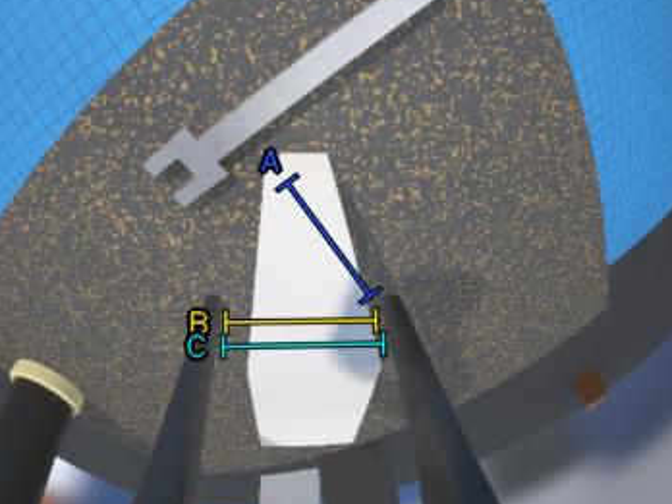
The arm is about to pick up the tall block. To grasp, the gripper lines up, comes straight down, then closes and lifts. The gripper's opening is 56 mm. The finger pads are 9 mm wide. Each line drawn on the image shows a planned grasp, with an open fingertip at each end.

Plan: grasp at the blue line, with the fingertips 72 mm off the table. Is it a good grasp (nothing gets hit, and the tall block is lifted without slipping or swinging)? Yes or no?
No
